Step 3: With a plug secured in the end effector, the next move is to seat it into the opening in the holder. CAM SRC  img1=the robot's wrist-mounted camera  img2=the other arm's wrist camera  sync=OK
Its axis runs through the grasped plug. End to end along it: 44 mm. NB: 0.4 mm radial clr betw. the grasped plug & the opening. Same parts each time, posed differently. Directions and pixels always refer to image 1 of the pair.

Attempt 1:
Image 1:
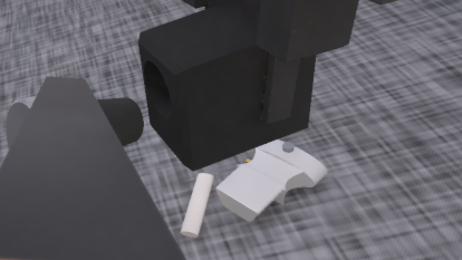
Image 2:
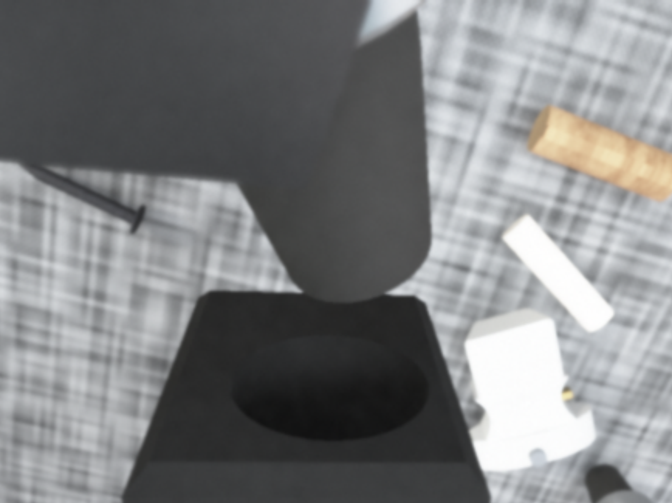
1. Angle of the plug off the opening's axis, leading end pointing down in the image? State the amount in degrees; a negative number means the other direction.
6

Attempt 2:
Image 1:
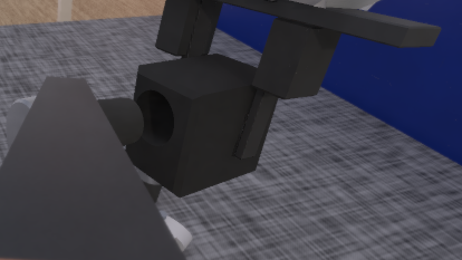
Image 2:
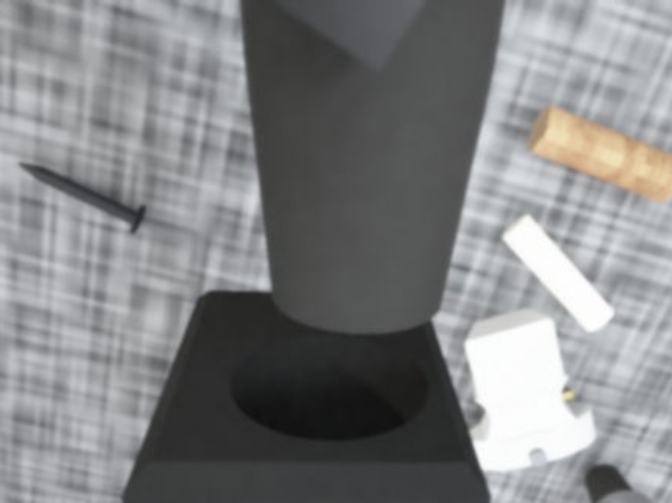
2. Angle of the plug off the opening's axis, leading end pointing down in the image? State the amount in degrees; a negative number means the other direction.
0

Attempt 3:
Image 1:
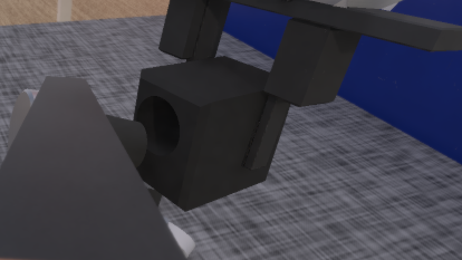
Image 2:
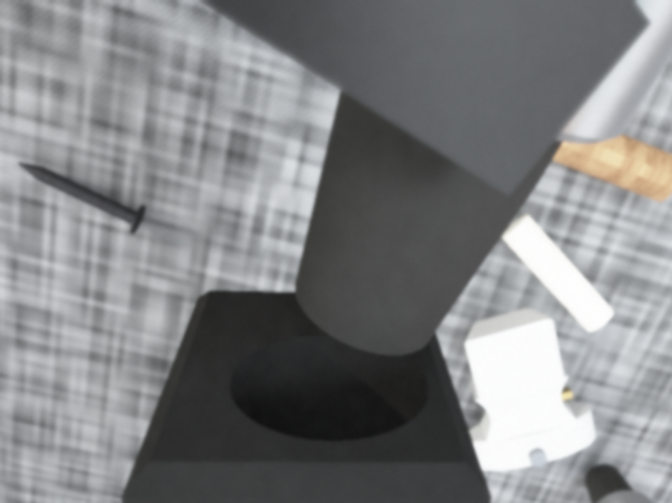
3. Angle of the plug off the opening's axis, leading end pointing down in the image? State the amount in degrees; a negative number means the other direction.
18

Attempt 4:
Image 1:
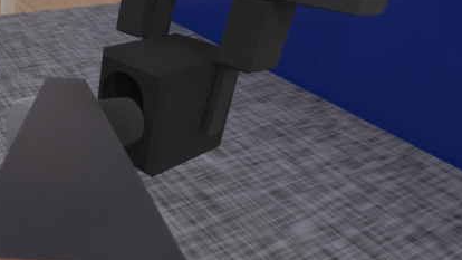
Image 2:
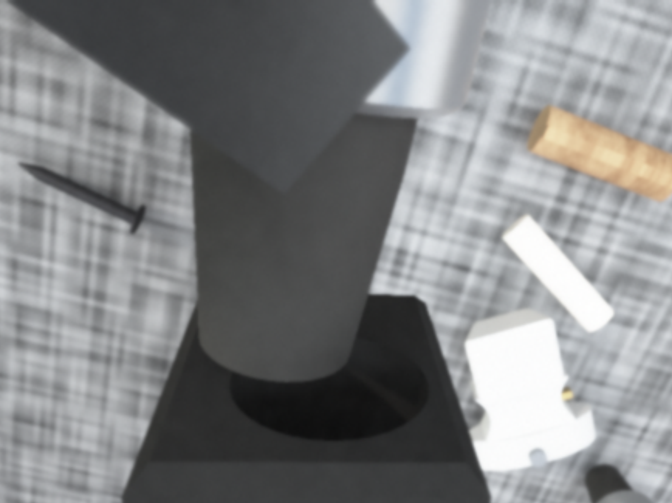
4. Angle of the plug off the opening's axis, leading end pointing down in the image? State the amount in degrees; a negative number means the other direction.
4
